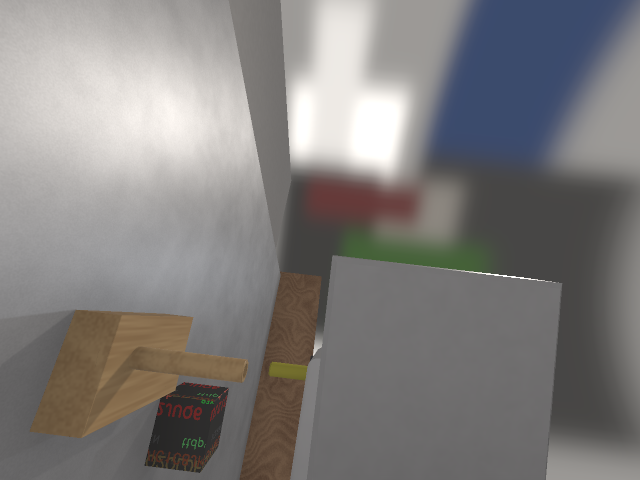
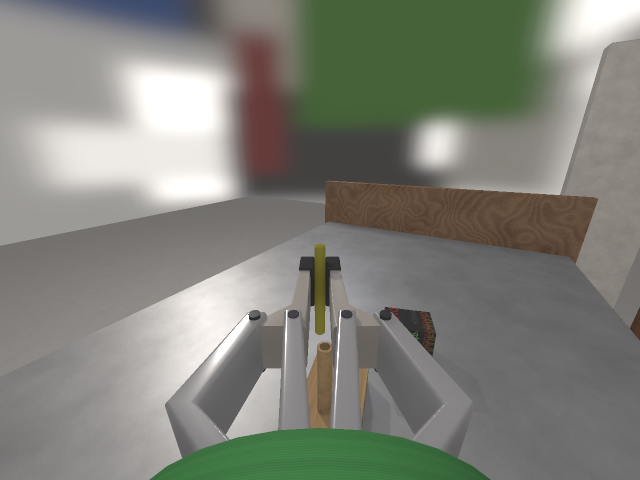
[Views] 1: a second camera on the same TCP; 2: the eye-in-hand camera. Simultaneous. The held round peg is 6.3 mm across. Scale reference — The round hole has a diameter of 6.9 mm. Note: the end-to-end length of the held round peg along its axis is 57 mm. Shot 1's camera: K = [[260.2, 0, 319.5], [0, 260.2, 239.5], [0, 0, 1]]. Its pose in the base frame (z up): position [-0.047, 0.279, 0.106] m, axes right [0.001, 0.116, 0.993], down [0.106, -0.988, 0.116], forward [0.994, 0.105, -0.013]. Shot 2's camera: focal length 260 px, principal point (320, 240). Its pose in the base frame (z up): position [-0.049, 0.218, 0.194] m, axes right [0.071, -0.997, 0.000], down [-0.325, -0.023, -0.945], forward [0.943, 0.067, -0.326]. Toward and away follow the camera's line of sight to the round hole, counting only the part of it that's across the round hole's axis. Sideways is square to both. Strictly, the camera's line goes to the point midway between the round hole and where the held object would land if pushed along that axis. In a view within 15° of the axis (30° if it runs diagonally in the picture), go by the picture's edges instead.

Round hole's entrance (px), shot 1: (245, 371)
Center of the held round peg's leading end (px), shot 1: (269, 368)
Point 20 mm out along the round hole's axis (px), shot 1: (285, 376)
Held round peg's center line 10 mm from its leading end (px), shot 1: (290, 371)
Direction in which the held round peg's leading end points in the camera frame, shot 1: [-0.99, -0.12, 0.01]
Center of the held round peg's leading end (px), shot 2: (320, 332)
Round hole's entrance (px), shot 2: (324, 346)
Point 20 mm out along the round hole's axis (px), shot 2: (325, 320)
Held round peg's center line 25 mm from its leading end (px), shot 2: (320, 297)
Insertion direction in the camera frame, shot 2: [0.00, 0.95, 0.33]
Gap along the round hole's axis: 12.0 mm
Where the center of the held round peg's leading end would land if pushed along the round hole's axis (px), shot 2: (320, 347)
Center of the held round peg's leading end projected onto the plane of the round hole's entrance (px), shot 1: (245, 365)
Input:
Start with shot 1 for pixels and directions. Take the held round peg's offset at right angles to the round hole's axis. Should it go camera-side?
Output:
No.
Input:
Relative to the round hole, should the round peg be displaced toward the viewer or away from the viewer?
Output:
Away from the viewer
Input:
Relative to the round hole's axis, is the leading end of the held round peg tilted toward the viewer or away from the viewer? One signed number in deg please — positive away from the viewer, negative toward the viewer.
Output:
0
